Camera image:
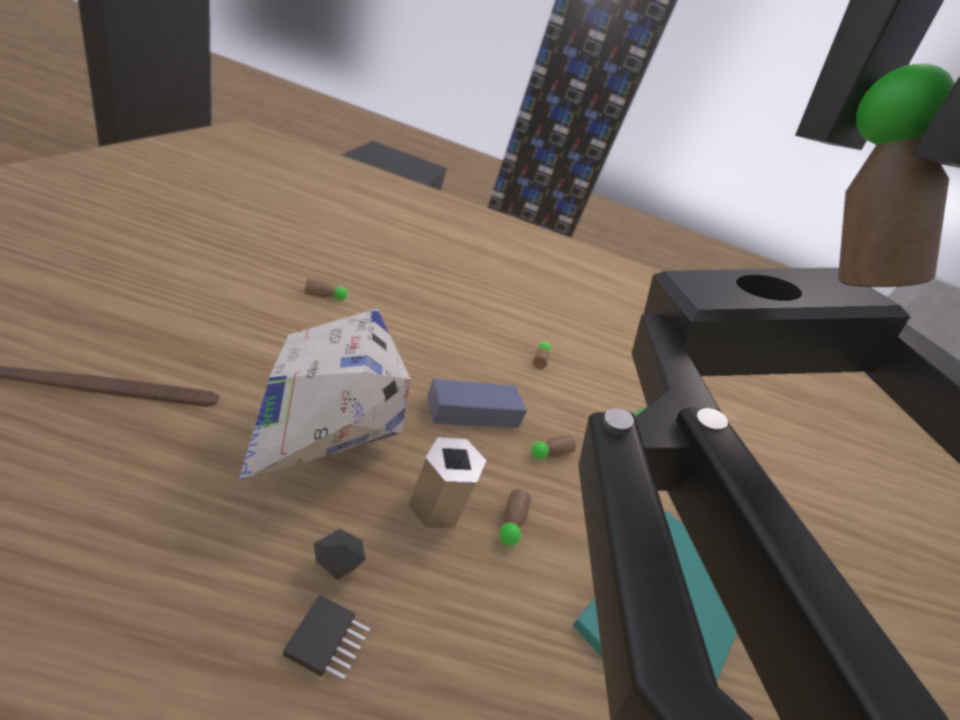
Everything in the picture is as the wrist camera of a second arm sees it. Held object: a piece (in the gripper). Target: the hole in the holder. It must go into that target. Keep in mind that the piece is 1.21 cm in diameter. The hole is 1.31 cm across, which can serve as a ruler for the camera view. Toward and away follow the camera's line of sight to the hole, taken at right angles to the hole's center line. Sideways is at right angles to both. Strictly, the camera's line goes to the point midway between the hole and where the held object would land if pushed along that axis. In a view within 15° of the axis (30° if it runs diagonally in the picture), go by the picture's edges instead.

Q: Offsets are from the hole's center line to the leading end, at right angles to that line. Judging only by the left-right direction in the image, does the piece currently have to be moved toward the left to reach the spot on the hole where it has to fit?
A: Yes

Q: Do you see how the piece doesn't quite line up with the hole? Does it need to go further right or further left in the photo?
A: It needs to go further left.

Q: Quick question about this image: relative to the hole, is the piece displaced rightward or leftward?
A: It's displaced rightward.

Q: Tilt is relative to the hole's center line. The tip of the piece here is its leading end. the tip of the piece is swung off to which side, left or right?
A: right

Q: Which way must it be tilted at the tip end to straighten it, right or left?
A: left

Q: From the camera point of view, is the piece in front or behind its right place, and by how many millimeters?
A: In front, 16.0 mm

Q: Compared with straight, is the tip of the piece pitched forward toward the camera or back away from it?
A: The tip is pitched forward toward the camera.

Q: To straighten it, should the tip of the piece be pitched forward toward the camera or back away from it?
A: The tip should be pitched back away from the camera.
